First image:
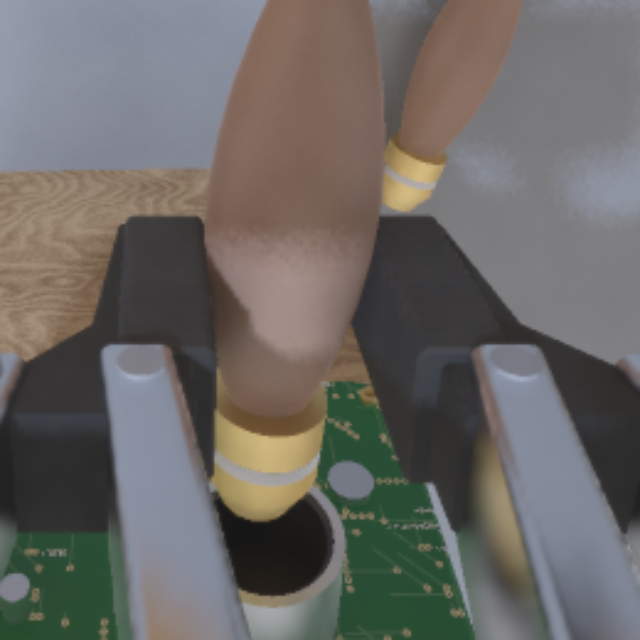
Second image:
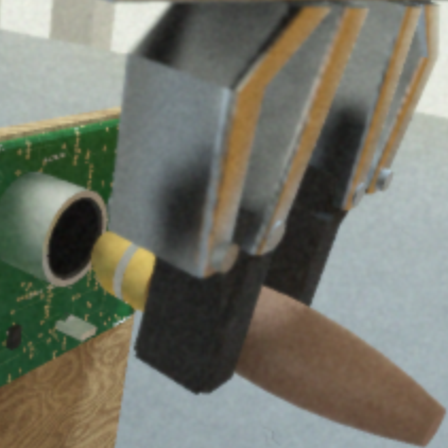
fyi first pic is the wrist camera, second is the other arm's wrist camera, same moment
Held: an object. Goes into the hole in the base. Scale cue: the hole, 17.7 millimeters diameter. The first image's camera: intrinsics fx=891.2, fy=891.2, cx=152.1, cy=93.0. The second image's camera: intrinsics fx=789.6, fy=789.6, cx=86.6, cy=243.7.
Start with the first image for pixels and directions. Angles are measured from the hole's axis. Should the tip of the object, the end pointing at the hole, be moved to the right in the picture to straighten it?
Yes
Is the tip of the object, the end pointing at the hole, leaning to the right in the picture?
No
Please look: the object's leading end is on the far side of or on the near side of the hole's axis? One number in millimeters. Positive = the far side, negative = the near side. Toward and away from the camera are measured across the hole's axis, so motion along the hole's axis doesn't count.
0
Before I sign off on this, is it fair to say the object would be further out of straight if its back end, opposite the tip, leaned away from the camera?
Yes
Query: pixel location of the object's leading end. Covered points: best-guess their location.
(255, 492)
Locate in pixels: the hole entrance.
(264, 531)
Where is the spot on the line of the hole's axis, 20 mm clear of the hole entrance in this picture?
(270, 428)
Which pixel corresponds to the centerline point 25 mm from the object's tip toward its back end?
(274, 344)
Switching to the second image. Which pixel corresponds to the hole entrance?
(76, 238)
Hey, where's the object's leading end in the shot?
(106, 250)
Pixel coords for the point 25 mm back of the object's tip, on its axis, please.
(197, 299)
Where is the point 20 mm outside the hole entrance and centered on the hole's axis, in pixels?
(150, 269)
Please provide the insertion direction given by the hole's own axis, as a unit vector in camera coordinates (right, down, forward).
[-0.78, -0.32, 0.54]
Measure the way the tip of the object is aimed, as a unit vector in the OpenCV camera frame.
[-0.72, -0.39, 0.57]
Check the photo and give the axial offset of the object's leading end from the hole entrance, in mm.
7
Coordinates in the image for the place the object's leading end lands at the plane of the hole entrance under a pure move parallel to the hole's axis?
(80, 239)
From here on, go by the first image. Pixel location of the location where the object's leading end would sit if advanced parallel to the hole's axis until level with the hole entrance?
(253, 528)
